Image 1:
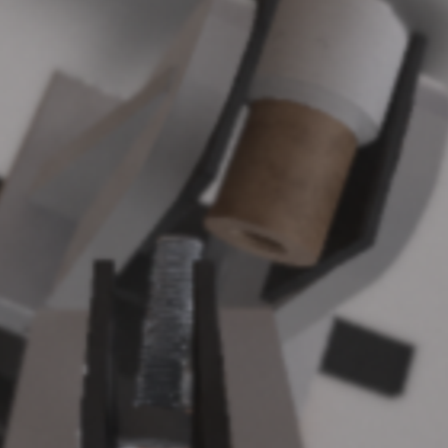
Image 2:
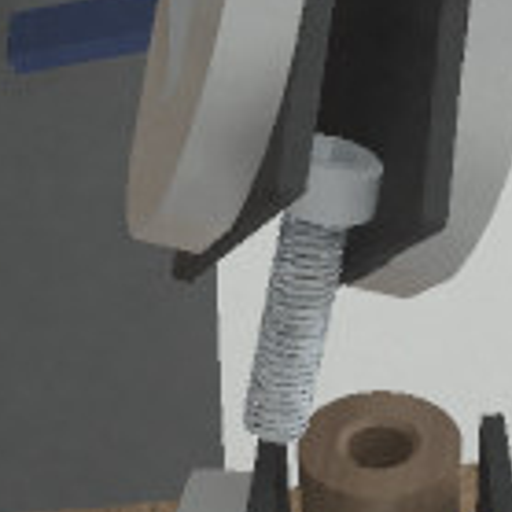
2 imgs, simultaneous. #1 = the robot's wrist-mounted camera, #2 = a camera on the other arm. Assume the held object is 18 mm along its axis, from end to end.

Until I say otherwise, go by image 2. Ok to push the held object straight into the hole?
Not yet. Tilt the held object's tail end 13 deg left and 7 deg towards the camera, pivoting on its leading end. Shift the held object 6.4 mm right and 1.1 mm away from the camera. Then slide it straight in.
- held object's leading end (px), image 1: [179, 243]
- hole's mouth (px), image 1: [260, 242]
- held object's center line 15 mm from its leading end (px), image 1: [156, 412]
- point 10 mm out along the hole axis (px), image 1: [219, 348]
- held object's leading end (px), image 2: [273, 426]
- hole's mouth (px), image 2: [379, 441]
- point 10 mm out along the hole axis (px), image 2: [376, 311]
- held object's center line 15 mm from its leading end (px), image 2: [319, 202]
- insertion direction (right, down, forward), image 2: [0.01, 0.92, 0.39]
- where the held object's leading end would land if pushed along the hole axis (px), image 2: [276, 457]
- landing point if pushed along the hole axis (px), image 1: [189, 216]
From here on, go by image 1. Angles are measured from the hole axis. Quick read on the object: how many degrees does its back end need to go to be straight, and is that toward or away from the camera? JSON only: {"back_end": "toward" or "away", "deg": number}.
{"back_end": "away", "deg": 6}
